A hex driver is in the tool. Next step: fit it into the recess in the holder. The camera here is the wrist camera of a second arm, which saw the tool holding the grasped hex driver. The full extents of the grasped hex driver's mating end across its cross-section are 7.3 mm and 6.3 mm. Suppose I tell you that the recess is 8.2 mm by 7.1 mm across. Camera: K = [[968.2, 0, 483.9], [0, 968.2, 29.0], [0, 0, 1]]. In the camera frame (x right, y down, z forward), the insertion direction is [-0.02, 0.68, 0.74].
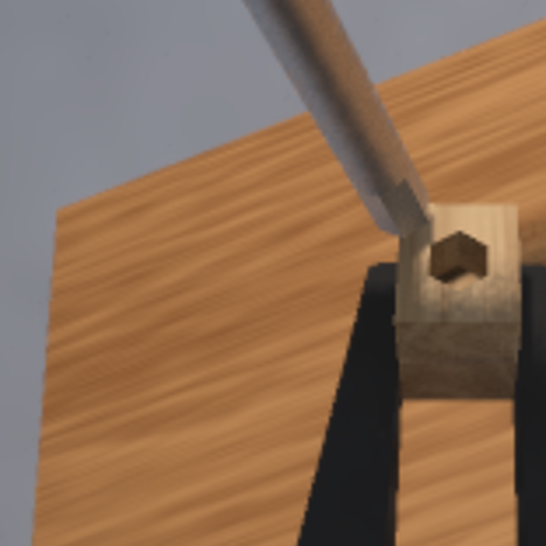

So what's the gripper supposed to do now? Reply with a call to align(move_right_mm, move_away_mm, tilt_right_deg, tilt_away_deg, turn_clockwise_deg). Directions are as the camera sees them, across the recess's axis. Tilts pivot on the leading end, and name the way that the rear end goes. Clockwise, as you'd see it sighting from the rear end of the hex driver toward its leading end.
align(6.3, -5.2, 15, -2, 0)
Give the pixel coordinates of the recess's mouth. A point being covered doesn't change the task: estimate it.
(458, 260)
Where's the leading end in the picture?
(405, 214)
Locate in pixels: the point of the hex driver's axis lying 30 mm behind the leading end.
(317, 55)
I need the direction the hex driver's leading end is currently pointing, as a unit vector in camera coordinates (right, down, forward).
[0.23, 0.67, 0.71]
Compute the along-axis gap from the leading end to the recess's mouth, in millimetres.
2.5 mm
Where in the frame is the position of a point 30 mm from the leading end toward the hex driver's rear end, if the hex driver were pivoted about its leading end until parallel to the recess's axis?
(394, 52)
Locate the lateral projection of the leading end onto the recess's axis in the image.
(458, 249)
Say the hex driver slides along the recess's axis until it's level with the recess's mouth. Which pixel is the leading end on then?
(406, 225)
